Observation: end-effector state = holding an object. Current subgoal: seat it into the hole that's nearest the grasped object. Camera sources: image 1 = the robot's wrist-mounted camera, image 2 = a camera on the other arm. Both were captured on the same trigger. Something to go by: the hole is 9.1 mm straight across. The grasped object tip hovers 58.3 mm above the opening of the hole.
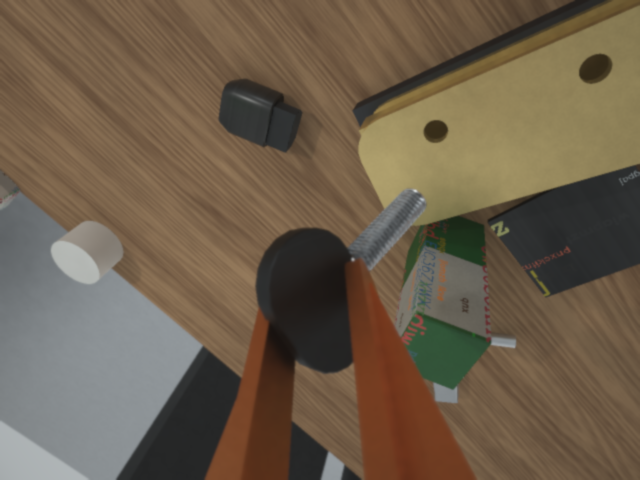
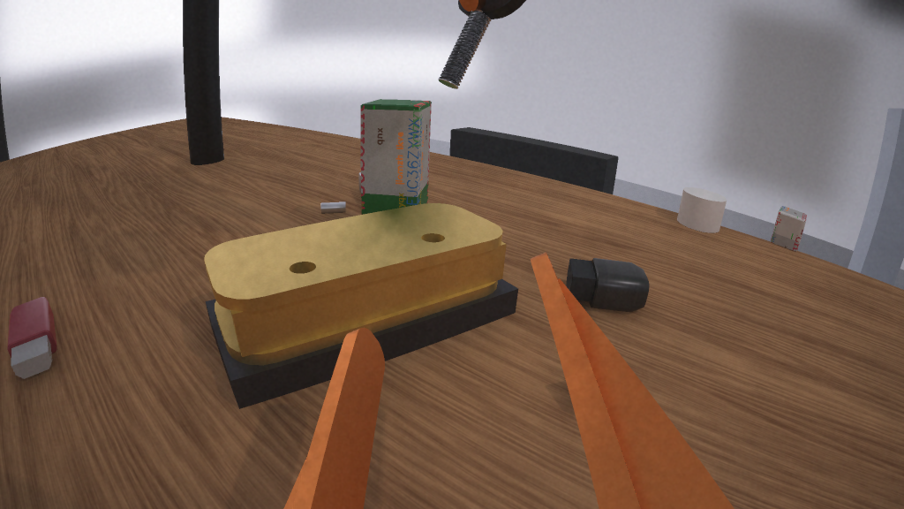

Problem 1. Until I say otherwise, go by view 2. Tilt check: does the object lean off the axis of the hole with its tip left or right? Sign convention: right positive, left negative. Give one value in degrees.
-22
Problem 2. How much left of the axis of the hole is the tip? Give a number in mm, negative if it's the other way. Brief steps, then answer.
Tip at (447, 84), hole at (433, 237)
Gap along the axis ≈ 58.3 mm
Pushed straight in, it lands at (440, 240)
Its miss has a component of 7.9 px right
Scale that way ≈ 2.61 px/mm
Offset = 7.9 / 2.61 = 3.0 mm
So: -3.0
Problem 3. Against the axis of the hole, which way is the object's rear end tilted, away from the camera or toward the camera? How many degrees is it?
Away, 14 deg
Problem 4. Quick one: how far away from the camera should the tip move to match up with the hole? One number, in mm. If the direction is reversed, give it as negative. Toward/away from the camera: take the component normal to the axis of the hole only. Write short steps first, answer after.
View 2: tip at (447, 84), hole at (433, 237)
View 1: tip at (414, 200), hole at (435, 131)
Let g be the gap along the axis, d the offset away from view 2's camera, and s the offset to the right in view 2
s ≈ 3.0 mm
In view 2 it looks 53.2 mm out along the axis: 0.93 g + 0.38 d = 53.2
In view 1 it looks 18.2 mm out along the axis: 0.35 g + 0.93 d - 0.1 s = 18.2
Solving: g = 58.0 mm, d = -1.9 mm
So: 1.9
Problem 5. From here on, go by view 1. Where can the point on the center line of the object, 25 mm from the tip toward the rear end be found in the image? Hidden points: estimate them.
(360, 257)
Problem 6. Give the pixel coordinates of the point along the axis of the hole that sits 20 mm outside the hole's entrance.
(432, 152)
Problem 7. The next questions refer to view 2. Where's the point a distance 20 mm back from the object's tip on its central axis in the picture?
(471, 35)
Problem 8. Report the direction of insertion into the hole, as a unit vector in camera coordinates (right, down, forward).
[-0.05, 0.91, 0.41]
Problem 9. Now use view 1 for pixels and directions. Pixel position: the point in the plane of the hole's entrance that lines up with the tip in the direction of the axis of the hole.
(429, 125)
